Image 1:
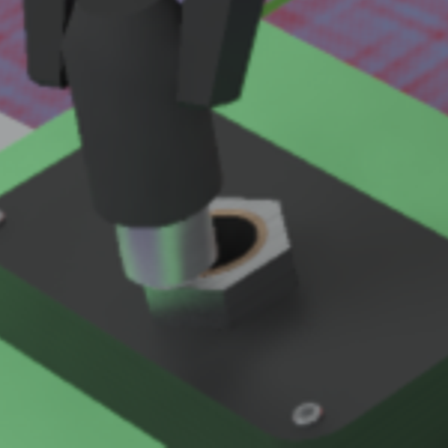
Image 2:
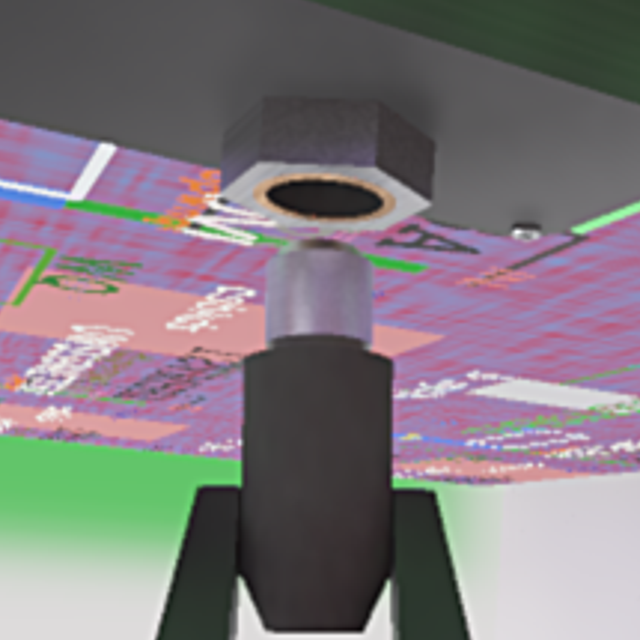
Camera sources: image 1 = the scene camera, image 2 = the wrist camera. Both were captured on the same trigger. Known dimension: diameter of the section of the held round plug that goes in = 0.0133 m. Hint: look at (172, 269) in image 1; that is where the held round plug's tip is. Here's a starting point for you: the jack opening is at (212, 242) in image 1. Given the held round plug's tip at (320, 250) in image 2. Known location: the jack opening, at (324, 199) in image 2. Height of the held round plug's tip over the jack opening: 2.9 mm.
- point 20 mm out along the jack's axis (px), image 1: (183, 130)
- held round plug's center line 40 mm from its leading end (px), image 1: (128, 36)
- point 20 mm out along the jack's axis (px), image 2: (312, 372)
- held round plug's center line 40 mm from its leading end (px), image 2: (315, 574)
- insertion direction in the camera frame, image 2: [0.07, -1.00, 0.04]
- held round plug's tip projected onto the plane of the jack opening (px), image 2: (321, 227)
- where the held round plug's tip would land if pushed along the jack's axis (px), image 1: (176, 285)
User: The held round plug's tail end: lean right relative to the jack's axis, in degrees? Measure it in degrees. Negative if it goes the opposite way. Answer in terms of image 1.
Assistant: 3
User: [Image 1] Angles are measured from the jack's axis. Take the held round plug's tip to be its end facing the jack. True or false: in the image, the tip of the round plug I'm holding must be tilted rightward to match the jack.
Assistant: True
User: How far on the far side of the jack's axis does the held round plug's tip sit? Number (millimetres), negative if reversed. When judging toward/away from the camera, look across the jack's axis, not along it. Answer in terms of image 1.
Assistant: -8.2
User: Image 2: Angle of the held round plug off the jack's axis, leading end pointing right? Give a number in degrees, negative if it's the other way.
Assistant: -3
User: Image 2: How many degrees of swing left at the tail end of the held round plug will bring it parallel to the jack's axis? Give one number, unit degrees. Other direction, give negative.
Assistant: 3
